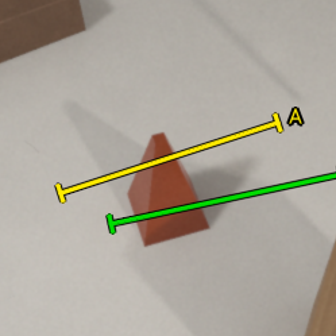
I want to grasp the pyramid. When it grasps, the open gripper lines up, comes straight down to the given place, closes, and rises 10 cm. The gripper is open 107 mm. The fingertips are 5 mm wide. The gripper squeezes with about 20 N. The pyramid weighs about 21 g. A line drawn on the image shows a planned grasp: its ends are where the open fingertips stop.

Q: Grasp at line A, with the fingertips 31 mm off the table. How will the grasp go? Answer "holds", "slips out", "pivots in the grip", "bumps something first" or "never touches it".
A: holds
